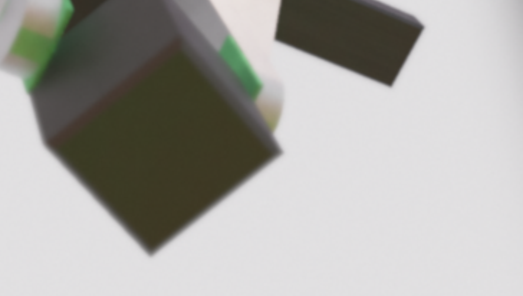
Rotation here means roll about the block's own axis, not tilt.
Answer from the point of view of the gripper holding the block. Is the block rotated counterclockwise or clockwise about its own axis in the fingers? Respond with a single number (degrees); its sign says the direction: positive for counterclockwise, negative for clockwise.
26

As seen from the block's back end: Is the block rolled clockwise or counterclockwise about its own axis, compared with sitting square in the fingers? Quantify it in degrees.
counterclockwise, 26 deg

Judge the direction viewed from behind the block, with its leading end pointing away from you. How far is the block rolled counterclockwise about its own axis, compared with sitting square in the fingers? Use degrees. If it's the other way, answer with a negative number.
26
